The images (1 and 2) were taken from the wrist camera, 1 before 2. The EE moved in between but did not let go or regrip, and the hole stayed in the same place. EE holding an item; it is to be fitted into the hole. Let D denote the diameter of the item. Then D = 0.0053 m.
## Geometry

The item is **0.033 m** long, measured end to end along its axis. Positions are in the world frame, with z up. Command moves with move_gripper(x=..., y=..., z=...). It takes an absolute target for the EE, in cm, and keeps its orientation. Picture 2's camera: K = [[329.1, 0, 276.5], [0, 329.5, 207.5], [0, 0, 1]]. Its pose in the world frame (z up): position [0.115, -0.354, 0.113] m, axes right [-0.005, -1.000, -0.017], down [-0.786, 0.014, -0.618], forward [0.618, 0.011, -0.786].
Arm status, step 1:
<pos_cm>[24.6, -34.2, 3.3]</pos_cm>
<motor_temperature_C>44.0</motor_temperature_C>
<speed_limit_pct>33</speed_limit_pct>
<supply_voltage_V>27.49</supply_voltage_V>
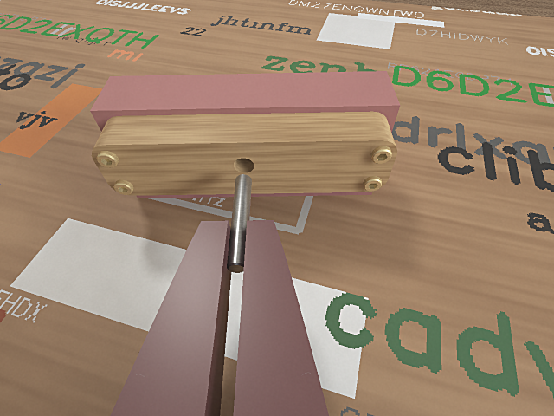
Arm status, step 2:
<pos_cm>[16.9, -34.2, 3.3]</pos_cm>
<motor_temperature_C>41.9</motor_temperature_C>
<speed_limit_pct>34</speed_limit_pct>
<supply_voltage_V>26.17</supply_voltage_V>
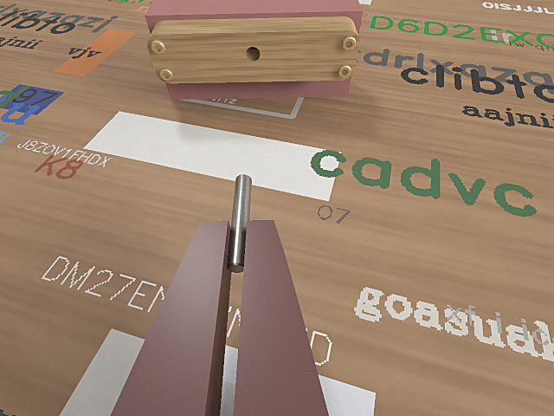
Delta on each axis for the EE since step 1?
[-7.7, 0.0, 0.0]
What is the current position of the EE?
[16.9, -34.2, 3.3]
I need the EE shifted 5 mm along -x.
move_gripper(x=16.4, y=-34.2, z=3.3)
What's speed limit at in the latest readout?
34%
